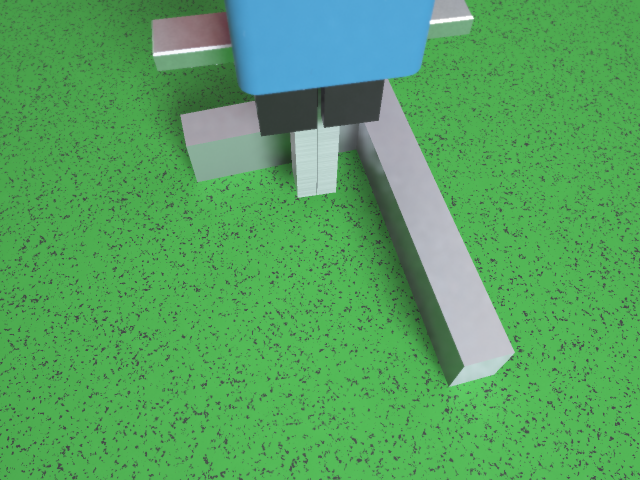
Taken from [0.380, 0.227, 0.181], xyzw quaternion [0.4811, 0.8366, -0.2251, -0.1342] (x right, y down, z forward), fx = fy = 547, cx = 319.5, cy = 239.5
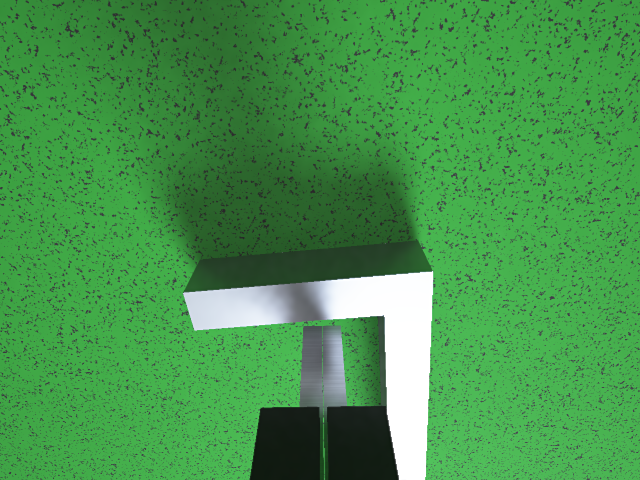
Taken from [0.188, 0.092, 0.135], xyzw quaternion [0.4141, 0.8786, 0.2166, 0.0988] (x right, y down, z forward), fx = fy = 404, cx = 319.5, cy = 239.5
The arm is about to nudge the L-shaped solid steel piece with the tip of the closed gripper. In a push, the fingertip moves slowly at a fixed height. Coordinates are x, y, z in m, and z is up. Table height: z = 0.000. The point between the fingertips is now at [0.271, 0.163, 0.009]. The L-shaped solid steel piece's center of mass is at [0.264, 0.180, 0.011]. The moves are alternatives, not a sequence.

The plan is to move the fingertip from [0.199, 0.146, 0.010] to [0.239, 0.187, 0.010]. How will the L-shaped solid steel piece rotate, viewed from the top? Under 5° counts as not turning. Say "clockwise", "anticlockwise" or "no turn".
clockwise

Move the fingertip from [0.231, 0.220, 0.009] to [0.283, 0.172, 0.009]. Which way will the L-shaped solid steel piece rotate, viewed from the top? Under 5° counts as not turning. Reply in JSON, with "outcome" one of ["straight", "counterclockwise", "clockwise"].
{"outcome": "clockwise"}

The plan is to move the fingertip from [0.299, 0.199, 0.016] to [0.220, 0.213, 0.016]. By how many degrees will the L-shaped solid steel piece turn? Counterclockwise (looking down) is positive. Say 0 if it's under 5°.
51
